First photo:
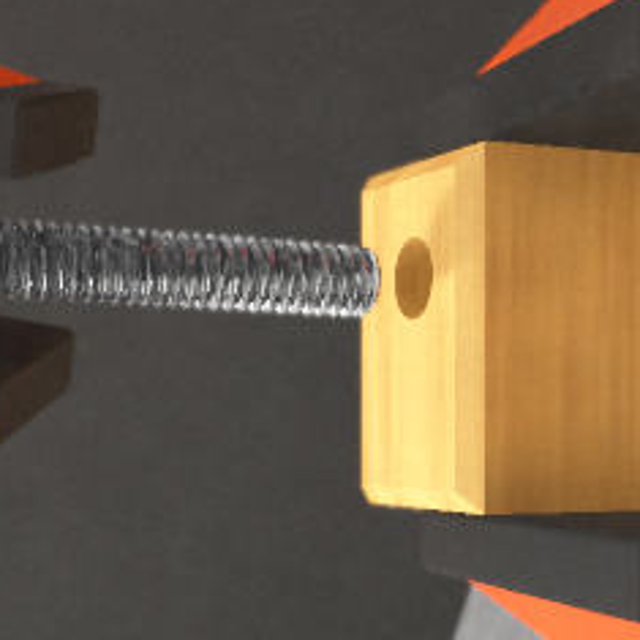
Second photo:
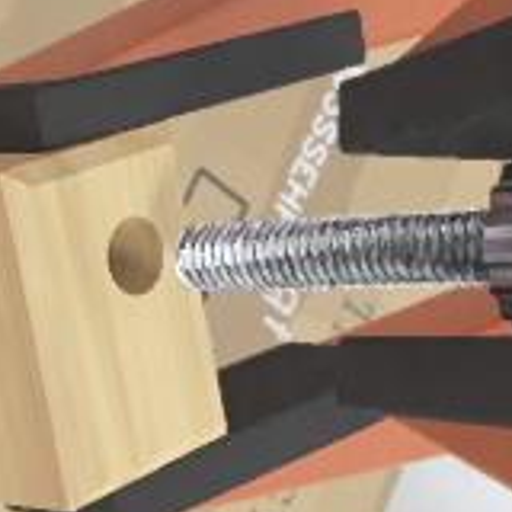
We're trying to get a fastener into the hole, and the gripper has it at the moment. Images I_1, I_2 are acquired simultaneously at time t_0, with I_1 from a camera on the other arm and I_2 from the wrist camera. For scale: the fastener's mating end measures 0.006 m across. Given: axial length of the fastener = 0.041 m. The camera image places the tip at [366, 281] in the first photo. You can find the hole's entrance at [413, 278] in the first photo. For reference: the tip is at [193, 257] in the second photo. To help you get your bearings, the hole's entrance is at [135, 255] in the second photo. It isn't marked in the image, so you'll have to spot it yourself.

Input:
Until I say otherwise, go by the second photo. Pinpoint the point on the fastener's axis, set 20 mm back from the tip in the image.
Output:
[376, 250]
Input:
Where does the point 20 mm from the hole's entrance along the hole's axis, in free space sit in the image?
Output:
[311, 254]
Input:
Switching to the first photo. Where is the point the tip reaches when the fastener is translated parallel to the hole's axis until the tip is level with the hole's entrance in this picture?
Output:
[422, 284]
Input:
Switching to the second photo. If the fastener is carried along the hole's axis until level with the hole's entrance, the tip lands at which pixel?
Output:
[150, 257]
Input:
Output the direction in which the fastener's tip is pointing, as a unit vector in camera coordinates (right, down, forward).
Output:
[-0.75, 0.00, 0.66]
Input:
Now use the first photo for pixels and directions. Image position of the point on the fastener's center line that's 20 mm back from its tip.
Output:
[136, 266]
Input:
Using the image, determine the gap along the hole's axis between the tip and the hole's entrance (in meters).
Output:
0.0053
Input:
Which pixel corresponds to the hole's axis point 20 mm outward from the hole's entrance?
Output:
[192, 268]
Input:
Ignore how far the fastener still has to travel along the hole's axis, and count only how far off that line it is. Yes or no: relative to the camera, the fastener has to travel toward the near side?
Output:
No
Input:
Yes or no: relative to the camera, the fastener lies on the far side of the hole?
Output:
No
